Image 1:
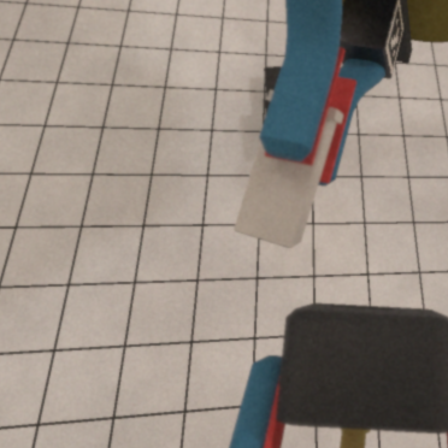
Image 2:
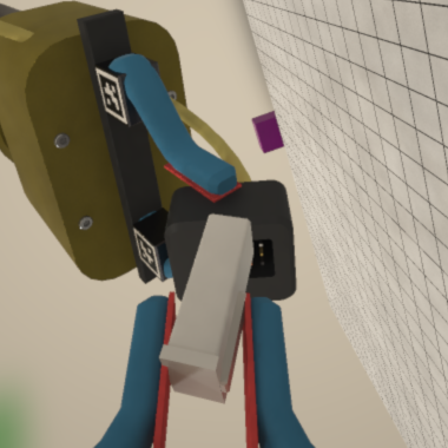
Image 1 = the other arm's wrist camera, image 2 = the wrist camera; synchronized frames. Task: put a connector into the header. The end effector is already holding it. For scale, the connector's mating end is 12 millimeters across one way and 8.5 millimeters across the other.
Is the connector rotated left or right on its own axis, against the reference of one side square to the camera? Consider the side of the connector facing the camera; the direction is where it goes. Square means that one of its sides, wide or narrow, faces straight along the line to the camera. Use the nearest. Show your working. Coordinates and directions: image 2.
Across its leading end, its midline runs from (212, 230) to (252, 236)
Square to the camera, that would run from (212, 227) to (252, 239)
So it's rolled about 14° left
=> left
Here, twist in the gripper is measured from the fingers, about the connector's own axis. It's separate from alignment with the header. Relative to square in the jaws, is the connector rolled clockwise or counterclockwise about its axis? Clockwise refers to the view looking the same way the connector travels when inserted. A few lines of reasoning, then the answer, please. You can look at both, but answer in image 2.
Across its leading end, its midline runs from (212, 230) to (252, 236)
Square in the fingers, that would run from (212, 228) to (252, 238)
So it's rolled about 8° counterclockwise
=> counterclockwise
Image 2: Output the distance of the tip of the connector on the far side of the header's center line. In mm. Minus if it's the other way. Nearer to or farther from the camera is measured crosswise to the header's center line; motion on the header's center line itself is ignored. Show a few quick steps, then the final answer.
Image 2: leading end at (232, 233), header at (256, 259)
Image 1: leading end at (268, 237), header at (362, 307)
Let g be the gap along the axis, d the offset away from image 2's camera, and s the offset to the right in image 2
s ≈ -5.2 mm
In image 2 it looks -5.2 mm out along the axis: 0.7 g + 0.72 d + 0.02 s = -5.2
In image 1 it looks 12.3 mm out along the axis: 1.0 g + 0.04 s = 12.3
Solving: g = 12.5 mm, d = -19.2 mm
=> -19.2
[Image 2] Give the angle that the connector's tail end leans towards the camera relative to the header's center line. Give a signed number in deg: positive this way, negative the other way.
-15
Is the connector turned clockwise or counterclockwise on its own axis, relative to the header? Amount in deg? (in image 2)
clockwise, 2°
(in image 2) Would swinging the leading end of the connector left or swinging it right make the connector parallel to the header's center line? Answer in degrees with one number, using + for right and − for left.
-14
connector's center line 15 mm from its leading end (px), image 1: (289, 164)
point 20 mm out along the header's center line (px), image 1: (368, 208)
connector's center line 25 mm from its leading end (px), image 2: (198, 362)
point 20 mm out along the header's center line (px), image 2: (260, 330)
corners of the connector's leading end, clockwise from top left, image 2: (208, 212), (250, 218), (254, 253), (215, 247)
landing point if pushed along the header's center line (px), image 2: (232, 196)
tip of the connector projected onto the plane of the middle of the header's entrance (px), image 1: (260, 302)
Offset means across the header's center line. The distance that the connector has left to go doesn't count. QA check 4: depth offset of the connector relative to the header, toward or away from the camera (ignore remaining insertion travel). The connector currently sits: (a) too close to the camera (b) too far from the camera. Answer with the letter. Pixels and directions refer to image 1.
a
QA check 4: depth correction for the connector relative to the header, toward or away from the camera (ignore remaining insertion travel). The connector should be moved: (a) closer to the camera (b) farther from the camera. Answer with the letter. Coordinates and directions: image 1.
b
